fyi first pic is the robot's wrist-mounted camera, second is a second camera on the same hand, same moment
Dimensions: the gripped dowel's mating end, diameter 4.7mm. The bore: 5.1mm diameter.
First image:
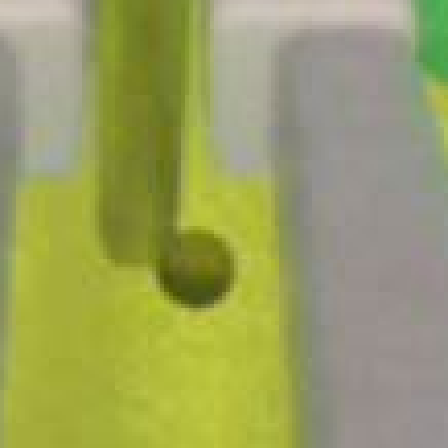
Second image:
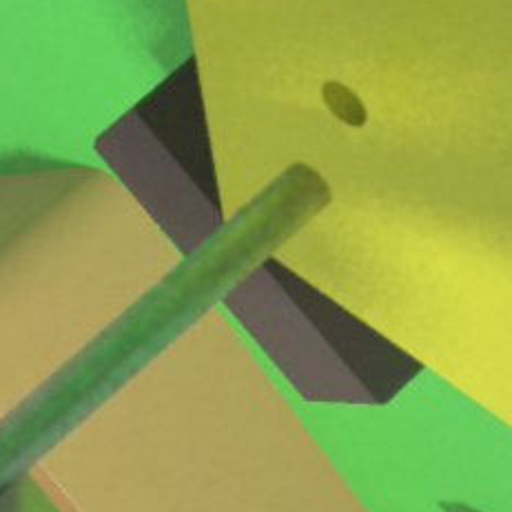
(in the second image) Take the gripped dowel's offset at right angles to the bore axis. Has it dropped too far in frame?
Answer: Yes
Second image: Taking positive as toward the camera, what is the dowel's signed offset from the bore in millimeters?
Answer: -1.6 mm
